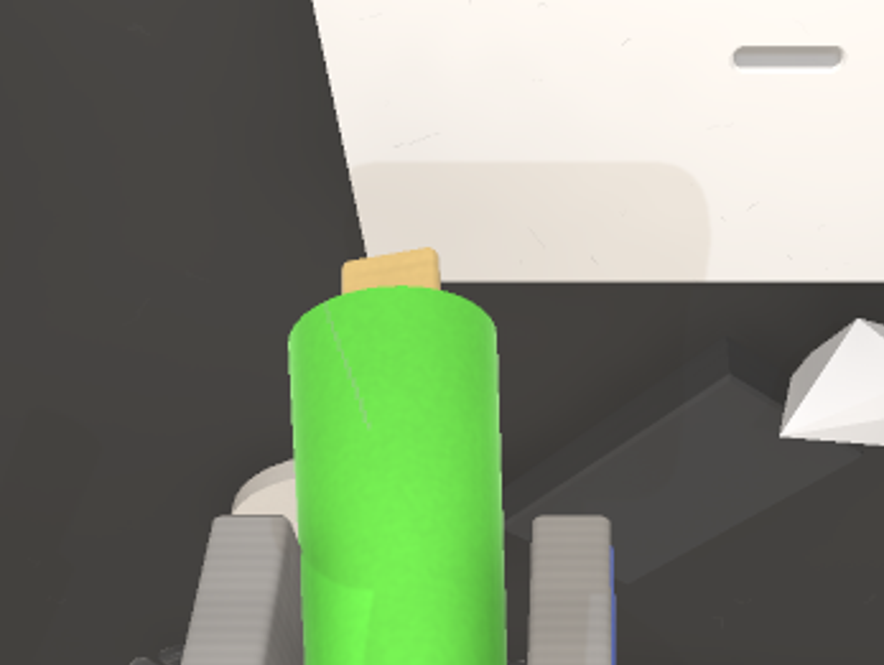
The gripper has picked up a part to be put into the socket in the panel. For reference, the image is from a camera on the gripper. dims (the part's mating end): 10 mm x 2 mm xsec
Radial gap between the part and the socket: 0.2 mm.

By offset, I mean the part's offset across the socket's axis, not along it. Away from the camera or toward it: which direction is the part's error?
Away from the camera.

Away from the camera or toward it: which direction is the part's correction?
Toward the camera.

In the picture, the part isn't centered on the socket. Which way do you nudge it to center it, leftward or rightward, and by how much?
Rightward, 39 mm

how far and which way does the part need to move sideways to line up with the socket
39 mm right

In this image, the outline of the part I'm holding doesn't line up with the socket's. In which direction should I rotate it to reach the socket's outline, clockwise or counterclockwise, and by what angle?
Clockwise, 8°.

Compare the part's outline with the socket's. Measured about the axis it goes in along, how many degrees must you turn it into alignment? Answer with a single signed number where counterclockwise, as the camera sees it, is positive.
-8 degrees

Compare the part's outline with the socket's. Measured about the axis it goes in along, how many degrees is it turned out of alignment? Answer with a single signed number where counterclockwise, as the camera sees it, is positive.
+8 degrees

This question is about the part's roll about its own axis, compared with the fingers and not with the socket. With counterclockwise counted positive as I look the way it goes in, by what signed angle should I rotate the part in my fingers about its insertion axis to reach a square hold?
-7°

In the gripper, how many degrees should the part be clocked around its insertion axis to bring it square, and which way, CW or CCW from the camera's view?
7° CW

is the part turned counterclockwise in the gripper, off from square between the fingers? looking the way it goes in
yes

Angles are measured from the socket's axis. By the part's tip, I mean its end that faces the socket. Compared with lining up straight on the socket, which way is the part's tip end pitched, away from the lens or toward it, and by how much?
Toward the lens, 7°

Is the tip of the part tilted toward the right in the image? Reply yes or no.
no

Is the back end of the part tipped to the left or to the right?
right

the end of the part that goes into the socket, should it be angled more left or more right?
right
